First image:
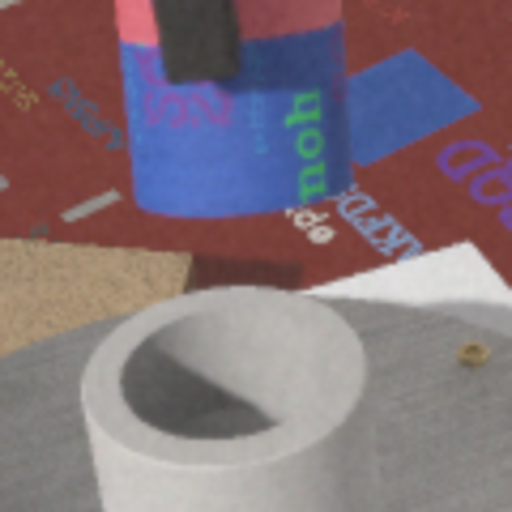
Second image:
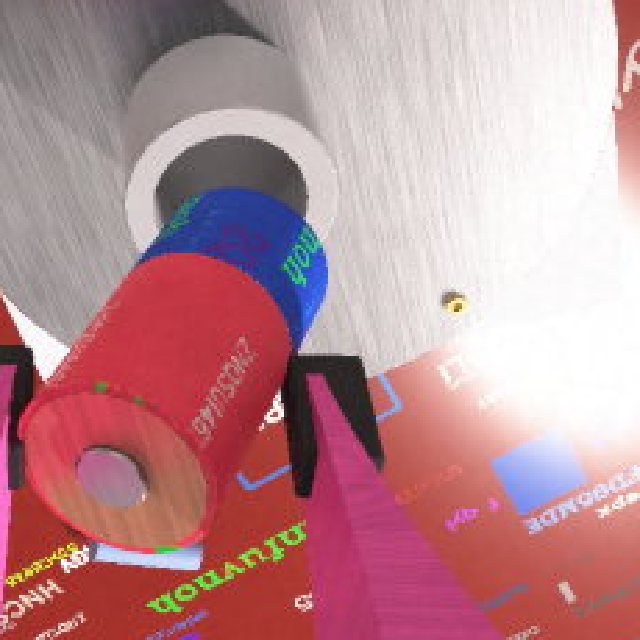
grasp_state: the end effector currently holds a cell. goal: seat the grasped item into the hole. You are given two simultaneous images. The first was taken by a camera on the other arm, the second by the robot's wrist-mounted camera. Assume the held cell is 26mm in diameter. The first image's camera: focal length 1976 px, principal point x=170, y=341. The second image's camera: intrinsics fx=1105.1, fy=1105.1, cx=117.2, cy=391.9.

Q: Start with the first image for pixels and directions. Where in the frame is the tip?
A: x=244, y=194

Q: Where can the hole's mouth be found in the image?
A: x=223, y=371

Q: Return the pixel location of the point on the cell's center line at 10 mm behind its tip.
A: x=237, y=110

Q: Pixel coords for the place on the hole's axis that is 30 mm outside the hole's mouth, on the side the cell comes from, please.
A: x=196, y=174

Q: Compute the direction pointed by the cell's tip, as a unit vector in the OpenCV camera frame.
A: [0.09, 0.96, 0.27]

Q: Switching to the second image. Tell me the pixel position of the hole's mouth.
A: x=230, y=205

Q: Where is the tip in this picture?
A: x=243, y=265

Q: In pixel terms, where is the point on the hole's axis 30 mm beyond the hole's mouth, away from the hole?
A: x=243, y=307

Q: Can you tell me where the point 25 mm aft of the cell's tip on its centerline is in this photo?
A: x=186, y=356

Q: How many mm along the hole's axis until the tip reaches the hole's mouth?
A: 26.6 mm

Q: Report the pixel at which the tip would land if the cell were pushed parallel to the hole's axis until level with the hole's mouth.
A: x=232, y=177

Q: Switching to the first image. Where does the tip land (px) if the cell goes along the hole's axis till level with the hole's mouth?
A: x=266, y=367

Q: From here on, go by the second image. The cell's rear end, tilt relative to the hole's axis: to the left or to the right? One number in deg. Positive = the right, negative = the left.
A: -21

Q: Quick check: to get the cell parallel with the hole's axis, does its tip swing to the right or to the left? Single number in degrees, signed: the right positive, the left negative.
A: -21

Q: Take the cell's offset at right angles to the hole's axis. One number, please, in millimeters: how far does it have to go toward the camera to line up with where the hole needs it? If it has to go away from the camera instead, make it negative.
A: -5.3 mm

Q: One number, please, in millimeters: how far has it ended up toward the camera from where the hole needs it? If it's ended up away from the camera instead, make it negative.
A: +5.3 mm

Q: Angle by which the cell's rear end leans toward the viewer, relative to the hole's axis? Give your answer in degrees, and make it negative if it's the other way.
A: 5

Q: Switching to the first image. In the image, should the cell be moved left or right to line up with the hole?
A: Left

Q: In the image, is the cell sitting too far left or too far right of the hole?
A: Right
